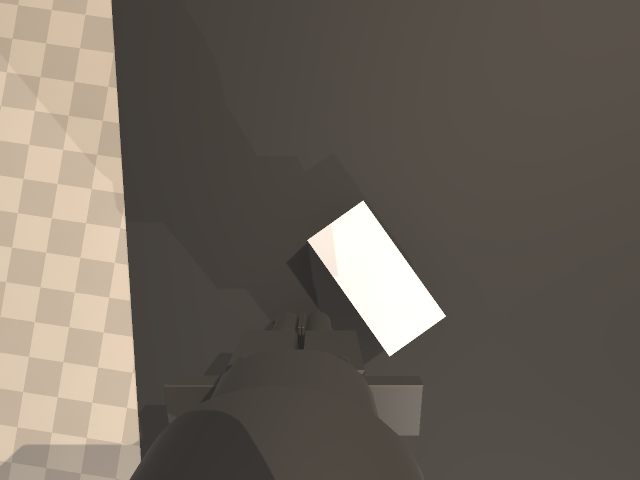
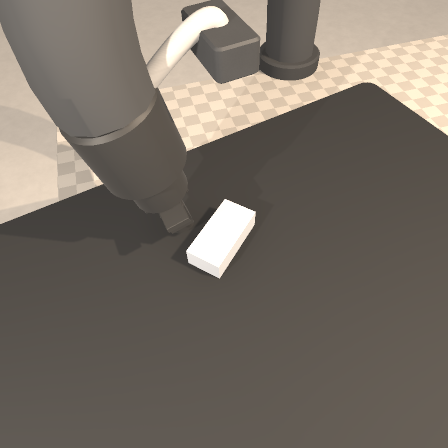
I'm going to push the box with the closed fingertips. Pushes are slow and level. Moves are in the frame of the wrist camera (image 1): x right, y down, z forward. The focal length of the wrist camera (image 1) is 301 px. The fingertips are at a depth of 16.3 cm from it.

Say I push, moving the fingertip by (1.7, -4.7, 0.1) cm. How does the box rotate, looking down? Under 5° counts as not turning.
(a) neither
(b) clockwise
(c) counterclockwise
b

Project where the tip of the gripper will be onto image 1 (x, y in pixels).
(335, 242)

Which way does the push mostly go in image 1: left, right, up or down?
up

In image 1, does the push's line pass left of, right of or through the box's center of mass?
Left of it

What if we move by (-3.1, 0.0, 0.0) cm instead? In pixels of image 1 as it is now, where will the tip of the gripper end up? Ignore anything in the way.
(247, 329)

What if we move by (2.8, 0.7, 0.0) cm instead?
(354, 342)

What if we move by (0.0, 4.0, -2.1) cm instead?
(301, 426)

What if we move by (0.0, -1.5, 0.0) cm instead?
(303, 302)
